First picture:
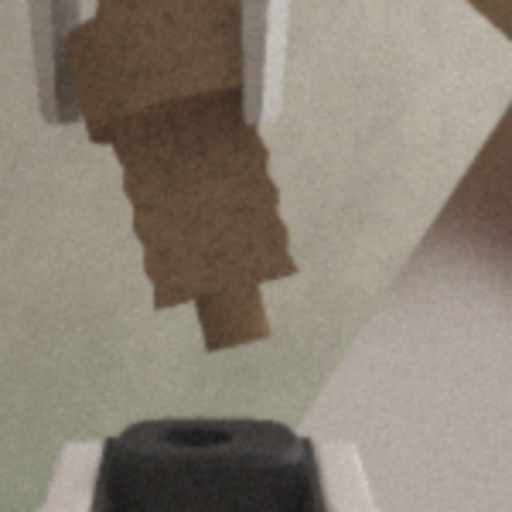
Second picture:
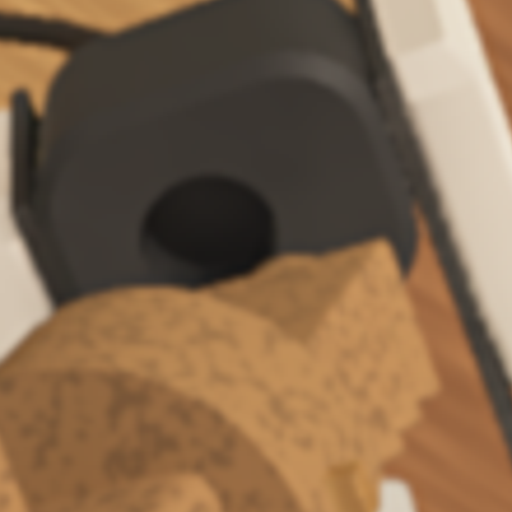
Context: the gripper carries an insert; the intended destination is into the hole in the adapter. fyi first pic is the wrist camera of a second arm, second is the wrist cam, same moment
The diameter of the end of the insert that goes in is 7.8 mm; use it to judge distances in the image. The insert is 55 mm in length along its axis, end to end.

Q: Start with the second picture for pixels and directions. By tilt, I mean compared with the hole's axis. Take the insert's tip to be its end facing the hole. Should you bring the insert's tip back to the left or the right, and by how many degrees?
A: The left, 17°

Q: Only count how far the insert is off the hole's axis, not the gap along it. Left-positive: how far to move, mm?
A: 5.4 mm

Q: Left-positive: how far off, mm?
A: -5.4 mm

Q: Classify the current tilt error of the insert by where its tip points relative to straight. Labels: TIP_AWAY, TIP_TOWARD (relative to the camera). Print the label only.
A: TIP_AWAY

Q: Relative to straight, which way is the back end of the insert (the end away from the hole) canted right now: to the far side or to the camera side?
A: Camera side
